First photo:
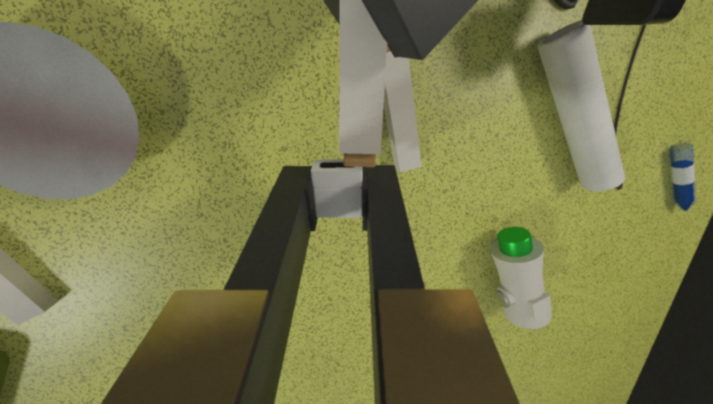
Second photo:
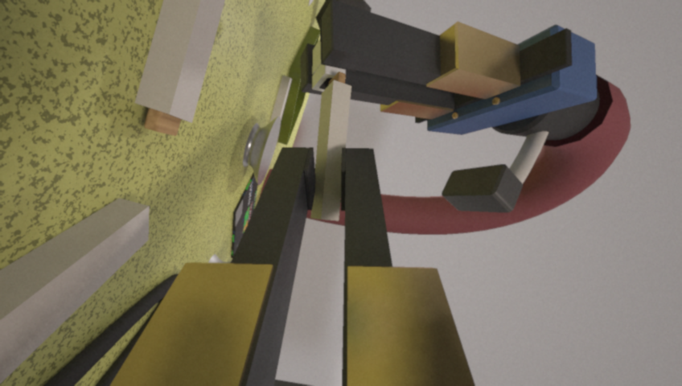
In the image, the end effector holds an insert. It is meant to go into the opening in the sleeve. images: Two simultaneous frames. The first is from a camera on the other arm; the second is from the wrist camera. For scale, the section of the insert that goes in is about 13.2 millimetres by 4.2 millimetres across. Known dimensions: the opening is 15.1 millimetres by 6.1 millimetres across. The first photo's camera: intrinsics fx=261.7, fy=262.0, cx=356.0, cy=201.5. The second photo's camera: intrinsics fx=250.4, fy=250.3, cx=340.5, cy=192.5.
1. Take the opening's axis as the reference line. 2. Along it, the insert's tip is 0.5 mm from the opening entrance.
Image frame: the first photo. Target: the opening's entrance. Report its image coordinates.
[337, 164]
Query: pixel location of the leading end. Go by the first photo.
[359, 164]
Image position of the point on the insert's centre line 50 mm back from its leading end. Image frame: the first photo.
[363, 19]
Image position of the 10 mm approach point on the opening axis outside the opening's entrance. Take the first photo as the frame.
[336, 142]
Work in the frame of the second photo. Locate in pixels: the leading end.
[336, 78]
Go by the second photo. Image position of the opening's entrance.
[327, 84]
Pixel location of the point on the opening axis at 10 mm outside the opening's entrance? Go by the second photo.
[327, 101]
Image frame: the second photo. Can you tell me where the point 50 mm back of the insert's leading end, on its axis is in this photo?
[328, 172]
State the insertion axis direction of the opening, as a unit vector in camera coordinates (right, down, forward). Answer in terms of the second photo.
[0.02, -1.00, 0.03]
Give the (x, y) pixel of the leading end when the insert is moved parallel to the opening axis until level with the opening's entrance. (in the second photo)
[336, 77]
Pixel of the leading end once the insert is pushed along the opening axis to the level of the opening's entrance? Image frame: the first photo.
[359, 166]
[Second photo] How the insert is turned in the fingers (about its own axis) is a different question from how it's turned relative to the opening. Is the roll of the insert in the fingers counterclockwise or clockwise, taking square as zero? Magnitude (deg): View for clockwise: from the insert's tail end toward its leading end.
Clockwise, 27°
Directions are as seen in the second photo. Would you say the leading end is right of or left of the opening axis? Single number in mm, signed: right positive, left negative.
5
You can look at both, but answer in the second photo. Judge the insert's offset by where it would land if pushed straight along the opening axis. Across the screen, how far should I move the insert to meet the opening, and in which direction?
5 mm to the left
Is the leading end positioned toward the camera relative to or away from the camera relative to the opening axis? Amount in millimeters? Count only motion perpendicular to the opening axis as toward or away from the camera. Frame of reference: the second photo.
Toward, 8 mm
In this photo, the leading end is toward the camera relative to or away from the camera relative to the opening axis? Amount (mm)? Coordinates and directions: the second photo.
Toward, 8 mm
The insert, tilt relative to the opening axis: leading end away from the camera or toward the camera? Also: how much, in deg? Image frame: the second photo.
Away, 4°
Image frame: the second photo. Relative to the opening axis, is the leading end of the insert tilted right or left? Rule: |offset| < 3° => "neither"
Right
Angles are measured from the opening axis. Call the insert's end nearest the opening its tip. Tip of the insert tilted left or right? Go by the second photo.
Right
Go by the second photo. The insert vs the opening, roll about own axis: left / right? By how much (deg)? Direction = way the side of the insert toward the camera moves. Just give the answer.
Right, 1°
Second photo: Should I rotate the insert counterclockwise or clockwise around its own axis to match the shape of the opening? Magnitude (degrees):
Counterclockwise, 1°
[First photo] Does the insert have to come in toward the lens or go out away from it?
out
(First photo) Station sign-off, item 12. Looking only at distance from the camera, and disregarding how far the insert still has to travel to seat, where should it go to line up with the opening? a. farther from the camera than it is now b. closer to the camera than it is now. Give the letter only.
a
